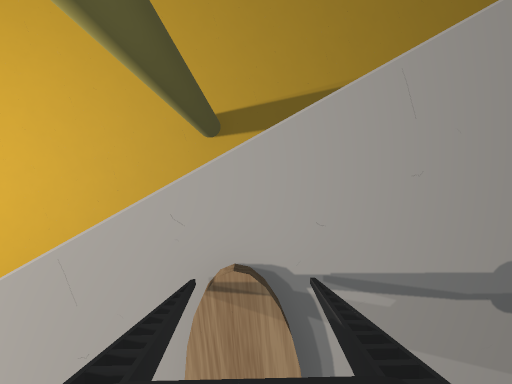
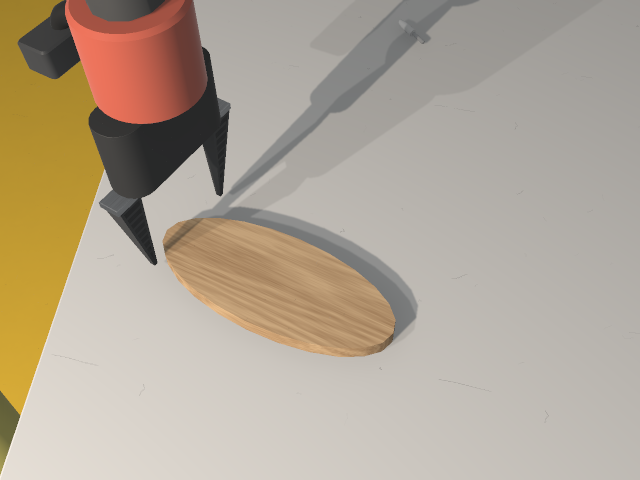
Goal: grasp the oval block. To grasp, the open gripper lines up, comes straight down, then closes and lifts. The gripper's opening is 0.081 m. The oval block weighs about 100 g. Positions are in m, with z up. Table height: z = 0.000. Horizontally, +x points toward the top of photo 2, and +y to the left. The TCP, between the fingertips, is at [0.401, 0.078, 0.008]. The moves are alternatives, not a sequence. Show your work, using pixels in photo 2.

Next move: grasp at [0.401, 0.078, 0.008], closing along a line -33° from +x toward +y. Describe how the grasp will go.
Open fingertips: [155, 261] and [218, 195]
Their height above the table: 0.008 m
Way in: clear.
The fingers overlap it by 0.005 m from their tips.
They meet a corner or a slope.
That's too steep for friction to hold.
Answer: It slips out as the fingers close.

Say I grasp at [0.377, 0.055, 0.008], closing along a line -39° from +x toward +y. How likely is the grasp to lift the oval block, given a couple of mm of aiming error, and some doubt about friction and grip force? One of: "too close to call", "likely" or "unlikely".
Open fingertips: [177, 283] and [247, 219]
Their height above the table: 0.008 m
Way in: clear.
The fingers overlap it by 0.005 m from their tips.
Width at the pads: 0.069 m
Once gripped, the pads press on it about 20° from head-on.
Weight: about 100 g
Center of mass: [274, 283], 0.060 m horizontally from the middle of where it's gripped
The pads can hold that.
Answer: likely

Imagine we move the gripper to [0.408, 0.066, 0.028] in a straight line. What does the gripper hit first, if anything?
Path of the gripper's tip: [187, 227] to [199, 204]
Height above the table: 0.008 m to 0.028 m
Nothing is in the way.
Answer: Nothing
